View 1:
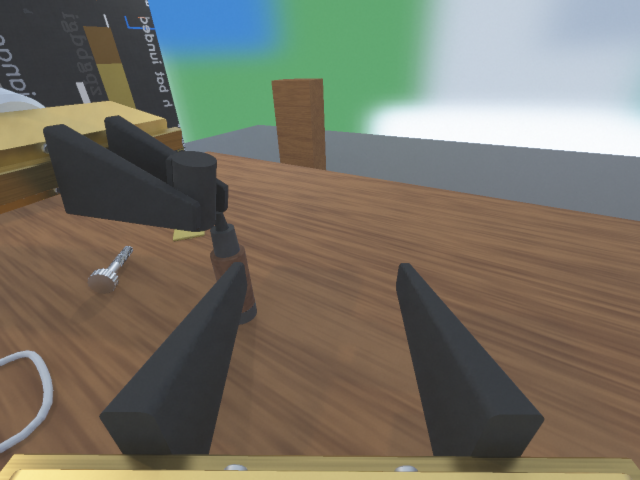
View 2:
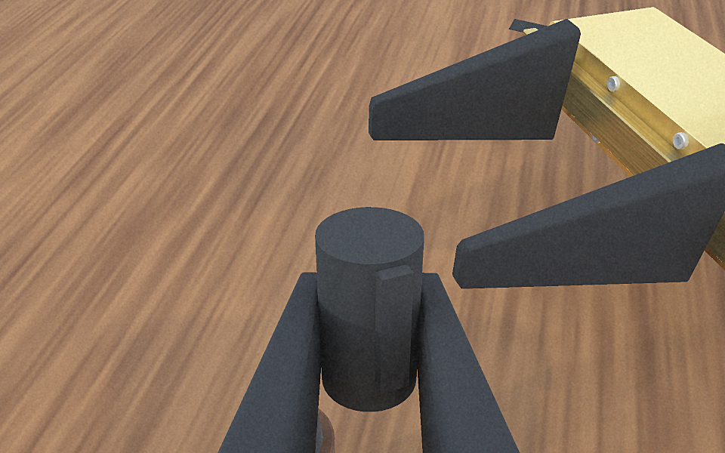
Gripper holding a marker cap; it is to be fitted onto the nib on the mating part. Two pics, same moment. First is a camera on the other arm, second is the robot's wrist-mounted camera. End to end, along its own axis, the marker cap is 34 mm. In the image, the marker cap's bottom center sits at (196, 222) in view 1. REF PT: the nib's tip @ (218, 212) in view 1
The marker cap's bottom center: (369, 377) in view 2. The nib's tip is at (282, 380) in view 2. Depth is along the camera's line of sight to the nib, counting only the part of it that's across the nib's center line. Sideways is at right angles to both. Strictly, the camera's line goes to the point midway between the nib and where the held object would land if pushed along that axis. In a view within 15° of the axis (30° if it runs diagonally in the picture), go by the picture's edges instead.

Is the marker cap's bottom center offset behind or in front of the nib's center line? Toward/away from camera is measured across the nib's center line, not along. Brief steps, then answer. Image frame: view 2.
View 2: bottom at (369, 377), nib at (282, 380)
View 1: bottom at (196, 222), nib at (218, 212)
Let g be the gap along the axis, d the offset away from view 2's camera, and s the offset to the right in view 2
s ≈ 17.7 mm
In view 2 it looks -2.3 mm out along the axis: 0.53 g + 0.84 d - 0.1 s = -2.3
In view 1 it looks -2.8 mm out along the axis: 0.92 g - 0.22 d - 0.32 s = -2.8
Solving: g = 2.6 mm, d = -2.3 mm
=> in front

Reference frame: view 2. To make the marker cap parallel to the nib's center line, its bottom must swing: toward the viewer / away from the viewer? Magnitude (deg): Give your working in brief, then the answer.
If it were straight, the marker cap would be seen about 32° from end-on
It's seen about 46° from end-on
Its top leans 46 - 32 = 14° away from the viewer, so its bottom points toward the viewer
=> 14° away

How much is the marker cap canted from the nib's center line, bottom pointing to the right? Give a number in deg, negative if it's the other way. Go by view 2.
0

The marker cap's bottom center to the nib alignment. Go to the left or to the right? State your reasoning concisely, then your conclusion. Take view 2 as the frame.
Bottom at (369, 377), nib at (282, 380)
Gap along the axis ≈ 2.5 mm
Pushed straight on, it lands at (368, 383)
Its miss has a component of 86.1 px to the right
Scale that way ≈ 4.87 px/mm
Offset = 86.1 / 4.87 = 17.7 mm
=> left

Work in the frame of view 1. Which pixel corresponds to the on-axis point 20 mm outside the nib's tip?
(210, 178)

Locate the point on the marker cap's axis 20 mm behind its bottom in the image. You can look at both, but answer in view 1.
(195, 187)

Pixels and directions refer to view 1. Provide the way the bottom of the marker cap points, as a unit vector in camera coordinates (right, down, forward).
[-0.20, 0.82, 0.54]

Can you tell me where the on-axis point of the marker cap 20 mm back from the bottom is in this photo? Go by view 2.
(369, 298)

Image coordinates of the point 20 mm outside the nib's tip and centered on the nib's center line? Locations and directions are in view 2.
(274, 322)

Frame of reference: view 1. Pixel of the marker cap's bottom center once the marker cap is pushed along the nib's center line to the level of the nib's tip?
(197, 226)

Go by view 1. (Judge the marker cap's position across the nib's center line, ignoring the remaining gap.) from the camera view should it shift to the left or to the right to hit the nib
to the right

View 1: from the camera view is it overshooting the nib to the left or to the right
to the left

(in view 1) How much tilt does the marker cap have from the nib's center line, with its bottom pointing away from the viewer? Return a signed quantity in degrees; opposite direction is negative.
9

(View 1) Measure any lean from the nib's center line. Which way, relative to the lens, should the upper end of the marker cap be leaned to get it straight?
Away from the lens
